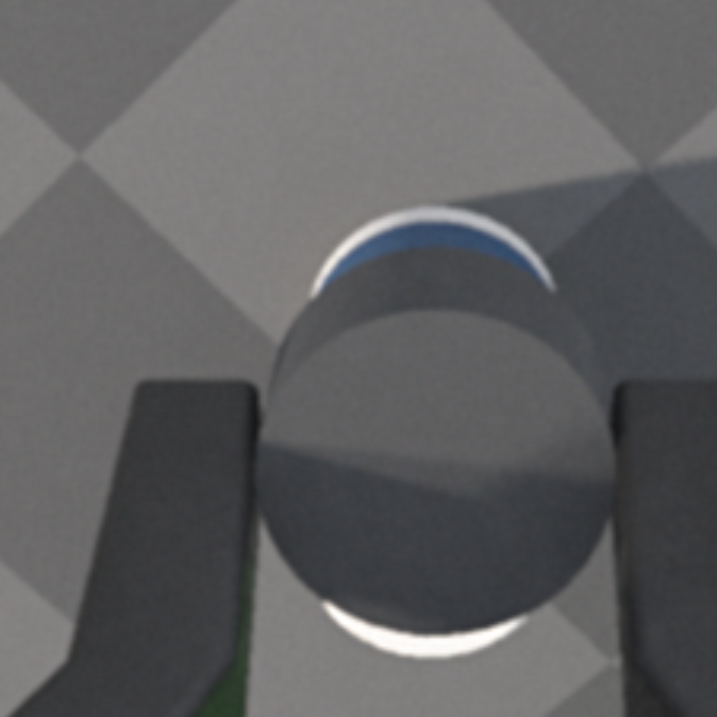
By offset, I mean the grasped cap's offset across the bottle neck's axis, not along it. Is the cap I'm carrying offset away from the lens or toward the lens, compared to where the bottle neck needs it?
It's offset toward the lens.
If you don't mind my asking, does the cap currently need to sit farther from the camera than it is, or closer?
farther
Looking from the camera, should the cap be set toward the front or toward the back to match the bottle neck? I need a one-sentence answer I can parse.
It should be set toward the back.
